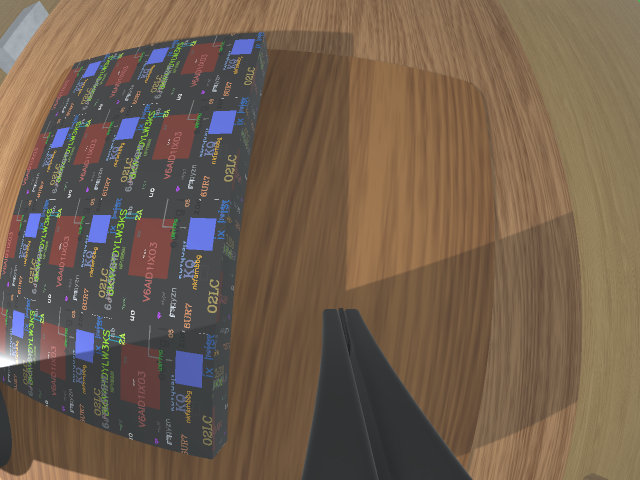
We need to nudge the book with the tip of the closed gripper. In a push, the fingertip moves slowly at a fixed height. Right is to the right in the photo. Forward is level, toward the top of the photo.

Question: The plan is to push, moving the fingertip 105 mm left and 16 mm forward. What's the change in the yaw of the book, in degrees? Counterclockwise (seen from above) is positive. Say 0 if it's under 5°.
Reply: -18

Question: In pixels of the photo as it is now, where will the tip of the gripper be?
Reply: (114, 280)

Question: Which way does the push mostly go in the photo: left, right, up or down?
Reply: left

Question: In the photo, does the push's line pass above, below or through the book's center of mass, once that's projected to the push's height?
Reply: Below it
